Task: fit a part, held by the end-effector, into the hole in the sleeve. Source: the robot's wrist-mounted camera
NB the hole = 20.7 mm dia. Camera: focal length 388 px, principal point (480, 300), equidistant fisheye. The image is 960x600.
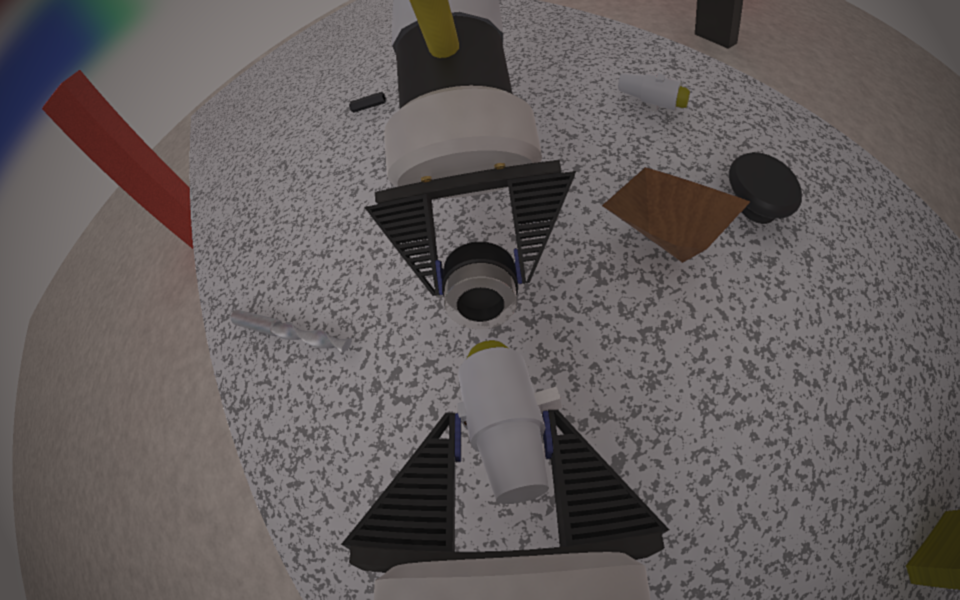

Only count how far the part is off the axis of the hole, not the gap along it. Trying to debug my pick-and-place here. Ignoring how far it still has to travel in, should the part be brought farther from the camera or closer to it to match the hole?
Closer
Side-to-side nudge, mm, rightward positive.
-2.3 mm
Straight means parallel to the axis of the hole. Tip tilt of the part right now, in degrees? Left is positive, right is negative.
+9°
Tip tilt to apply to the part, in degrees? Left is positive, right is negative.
-9°
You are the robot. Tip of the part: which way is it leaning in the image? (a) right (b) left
b
